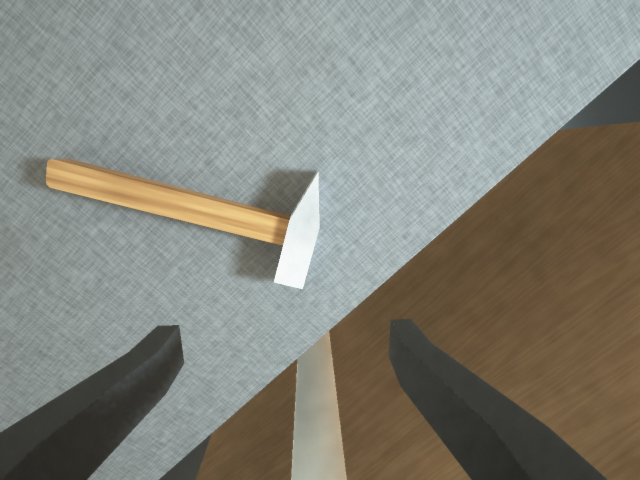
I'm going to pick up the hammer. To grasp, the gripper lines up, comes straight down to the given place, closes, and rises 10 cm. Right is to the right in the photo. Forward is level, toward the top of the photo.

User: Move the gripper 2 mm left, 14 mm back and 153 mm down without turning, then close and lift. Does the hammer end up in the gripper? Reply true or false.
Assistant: true

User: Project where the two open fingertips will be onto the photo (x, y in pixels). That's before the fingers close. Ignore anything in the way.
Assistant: (248, 259) and (344, 257)

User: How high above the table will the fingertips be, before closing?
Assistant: 17 mm

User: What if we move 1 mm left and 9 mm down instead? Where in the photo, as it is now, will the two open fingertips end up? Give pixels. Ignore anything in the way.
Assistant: (188, 333) and (383, 327)

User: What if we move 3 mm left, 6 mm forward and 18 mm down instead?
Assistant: (188, 309) and (373, 304)

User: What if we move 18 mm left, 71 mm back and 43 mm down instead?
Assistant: (191, 411) and (335, 406)

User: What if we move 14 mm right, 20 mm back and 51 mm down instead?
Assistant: (243, 325) and (389, 321)

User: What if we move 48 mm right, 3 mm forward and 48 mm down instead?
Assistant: (303, 288) and (455, 284)

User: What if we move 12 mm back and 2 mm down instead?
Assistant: (186, 367) and (386, 361)

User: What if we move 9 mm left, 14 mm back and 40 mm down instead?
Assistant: (196, 325) and (353, 321)
